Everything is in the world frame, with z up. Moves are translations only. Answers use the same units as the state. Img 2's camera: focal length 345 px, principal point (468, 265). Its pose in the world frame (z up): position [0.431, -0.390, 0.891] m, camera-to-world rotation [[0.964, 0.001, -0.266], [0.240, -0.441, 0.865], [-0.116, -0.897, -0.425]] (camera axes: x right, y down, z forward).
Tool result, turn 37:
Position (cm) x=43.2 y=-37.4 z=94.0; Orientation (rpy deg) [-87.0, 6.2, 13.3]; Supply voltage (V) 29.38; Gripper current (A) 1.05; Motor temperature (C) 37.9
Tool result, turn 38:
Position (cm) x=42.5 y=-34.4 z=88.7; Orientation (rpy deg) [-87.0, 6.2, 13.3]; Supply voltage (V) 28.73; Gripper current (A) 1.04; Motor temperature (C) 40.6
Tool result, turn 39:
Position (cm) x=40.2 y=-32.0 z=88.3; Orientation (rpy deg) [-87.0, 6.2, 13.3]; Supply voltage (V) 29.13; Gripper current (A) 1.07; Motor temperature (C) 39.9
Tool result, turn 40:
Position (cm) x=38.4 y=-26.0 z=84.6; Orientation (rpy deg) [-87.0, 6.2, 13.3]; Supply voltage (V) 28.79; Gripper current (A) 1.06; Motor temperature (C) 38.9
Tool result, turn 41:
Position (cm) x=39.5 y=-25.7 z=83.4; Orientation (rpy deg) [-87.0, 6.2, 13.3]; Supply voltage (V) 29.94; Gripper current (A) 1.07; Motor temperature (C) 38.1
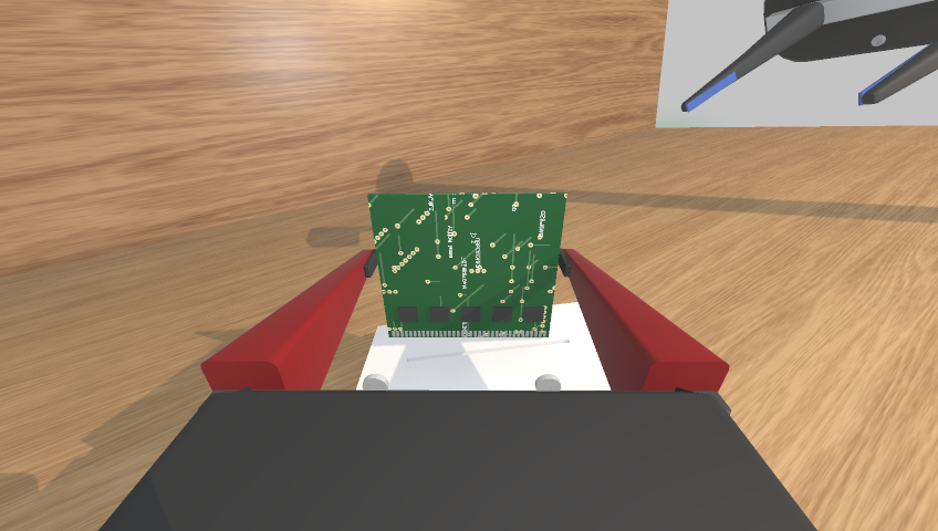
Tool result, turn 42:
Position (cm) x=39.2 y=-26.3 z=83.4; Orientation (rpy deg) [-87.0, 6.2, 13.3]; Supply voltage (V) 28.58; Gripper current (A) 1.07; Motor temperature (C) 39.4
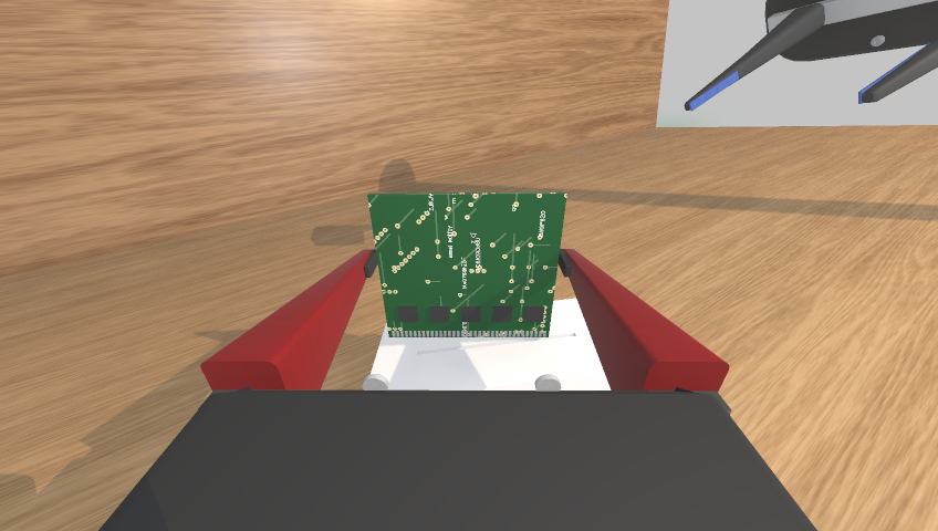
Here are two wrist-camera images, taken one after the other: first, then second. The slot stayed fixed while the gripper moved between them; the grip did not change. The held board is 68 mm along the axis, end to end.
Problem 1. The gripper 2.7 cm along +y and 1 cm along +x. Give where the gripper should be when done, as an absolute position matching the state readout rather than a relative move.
x=40.2 y=-23.6 z=83.4

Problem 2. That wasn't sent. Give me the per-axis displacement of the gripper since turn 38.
x=-3.3 y=8.1 z=-5.3

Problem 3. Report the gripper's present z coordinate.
83.4
